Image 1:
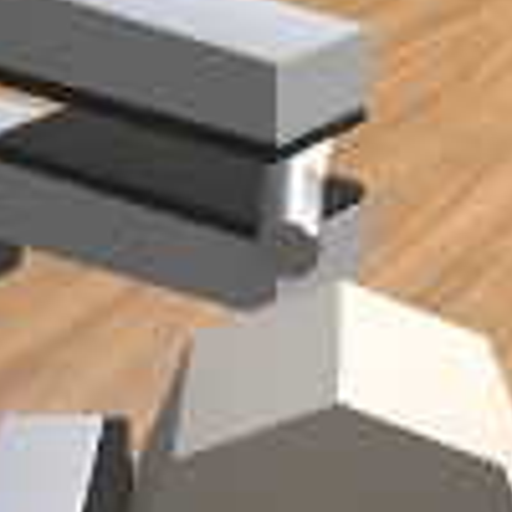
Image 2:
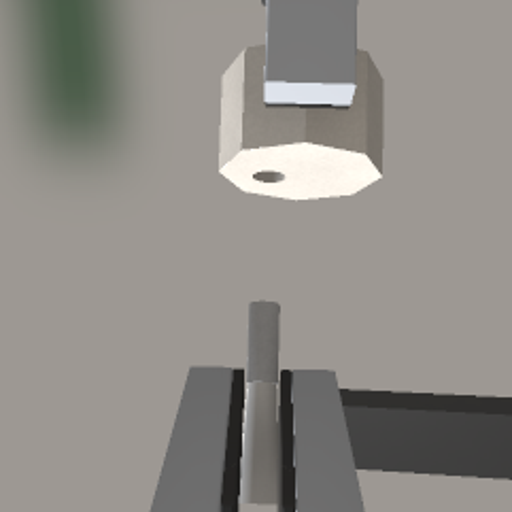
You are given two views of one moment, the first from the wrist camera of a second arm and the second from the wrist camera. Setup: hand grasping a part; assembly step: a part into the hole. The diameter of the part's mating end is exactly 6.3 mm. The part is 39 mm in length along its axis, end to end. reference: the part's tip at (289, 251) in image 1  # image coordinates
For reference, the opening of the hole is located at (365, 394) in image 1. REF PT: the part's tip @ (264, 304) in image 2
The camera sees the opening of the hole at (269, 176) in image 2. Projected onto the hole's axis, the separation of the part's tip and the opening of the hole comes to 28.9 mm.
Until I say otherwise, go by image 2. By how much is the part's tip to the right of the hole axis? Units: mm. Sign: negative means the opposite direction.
-0.2
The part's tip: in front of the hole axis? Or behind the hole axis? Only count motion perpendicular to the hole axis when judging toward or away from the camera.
in front
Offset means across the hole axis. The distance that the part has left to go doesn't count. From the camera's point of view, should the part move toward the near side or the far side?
Toward the far side.
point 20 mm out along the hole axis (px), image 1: (364, 293)
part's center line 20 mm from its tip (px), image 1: (294, 174)
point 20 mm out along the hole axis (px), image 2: (266, 268)
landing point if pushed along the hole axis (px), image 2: (268, 164)
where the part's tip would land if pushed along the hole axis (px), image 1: (279, 391)
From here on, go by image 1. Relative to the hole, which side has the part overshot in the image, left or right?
Left
